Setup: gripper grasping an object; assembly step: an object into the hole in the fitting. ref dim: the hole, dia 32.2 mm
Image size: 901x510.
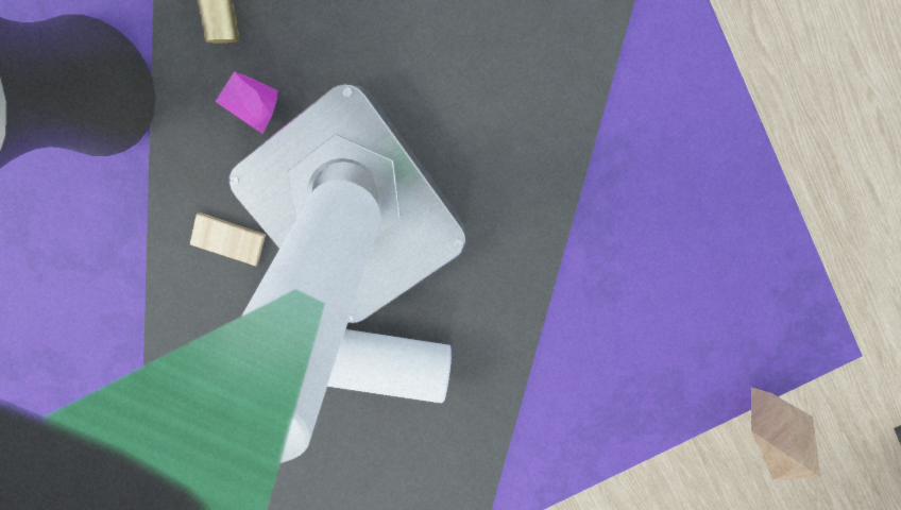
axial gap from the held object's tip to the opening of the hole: 25.4 mm
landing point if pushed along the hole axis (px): x=354, y=201
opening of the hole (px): x=344, y=196
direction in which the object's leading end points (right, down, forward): [0.07, -0.59, 0.80]
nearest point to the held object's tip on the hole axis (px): x=332, y=207
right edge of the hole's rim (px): x=377, y=196
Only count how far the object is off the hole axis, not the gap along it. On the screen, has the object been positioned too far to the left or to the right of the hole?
It has been positioned too far to the right.
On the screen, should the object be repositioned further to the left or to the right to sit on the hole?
It should be repositioned further to the left.
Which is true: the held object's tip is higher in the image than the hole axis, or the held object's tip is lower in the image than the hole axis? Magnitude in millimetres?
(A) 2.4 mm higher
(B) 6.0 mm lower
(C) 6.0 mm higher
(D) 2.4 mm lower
D
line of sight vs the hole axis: 16°
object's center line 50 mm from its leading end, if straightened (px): x=315, y=245
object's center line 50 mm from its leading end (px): x=312, y=286
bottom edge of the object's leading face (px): x=349, y=243
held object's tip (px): x=344, y=212
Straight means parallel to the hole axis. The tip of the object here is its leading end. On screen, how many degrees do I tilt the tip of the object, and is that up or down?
19°, down
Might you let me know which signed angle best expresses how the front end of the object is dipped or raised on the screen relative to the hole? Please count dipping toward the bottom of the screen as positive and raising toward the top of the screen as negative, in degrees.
-19°
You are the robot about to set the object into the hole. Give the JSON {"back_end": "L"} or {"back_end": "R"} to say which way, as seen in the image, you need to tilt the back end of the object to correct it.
{"back_end": "R"}
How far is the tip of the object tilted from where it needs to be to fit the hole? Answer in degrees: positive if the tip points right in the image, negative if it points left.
+4°
